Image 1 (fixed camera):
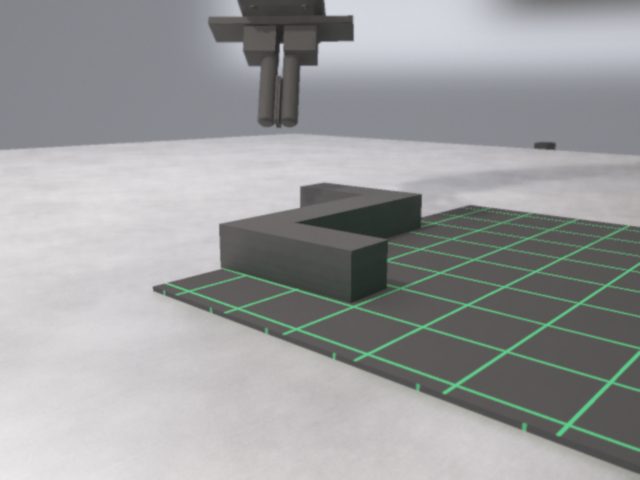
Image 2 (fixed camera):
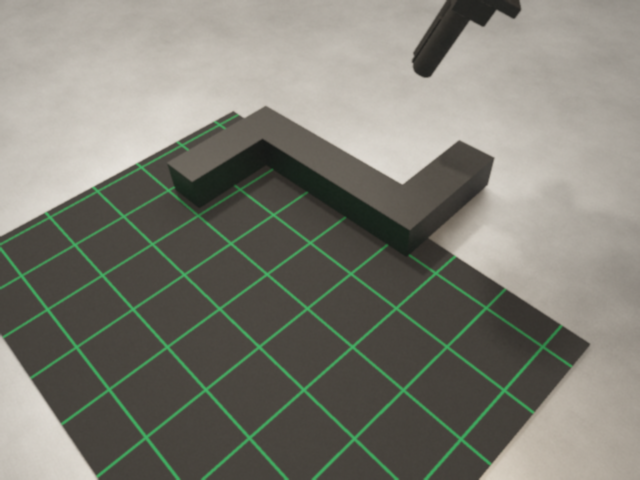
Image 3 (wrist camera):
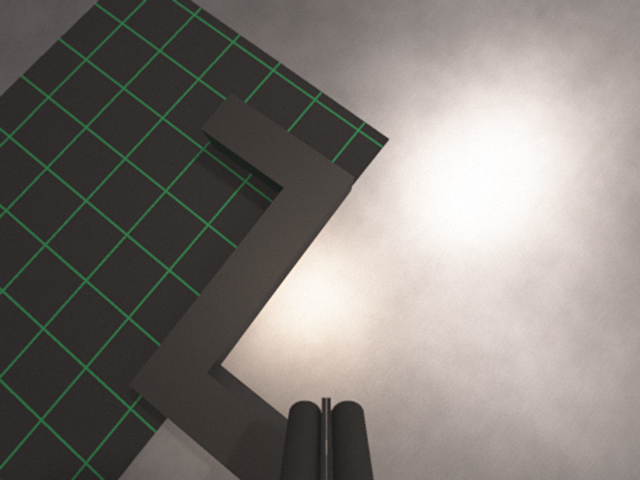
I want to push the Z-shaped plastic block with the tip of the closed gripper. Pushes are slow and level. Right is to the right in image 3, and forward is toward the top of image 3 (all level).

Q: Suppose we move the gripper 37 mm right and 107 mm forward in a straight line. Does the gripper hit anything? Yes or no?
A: No
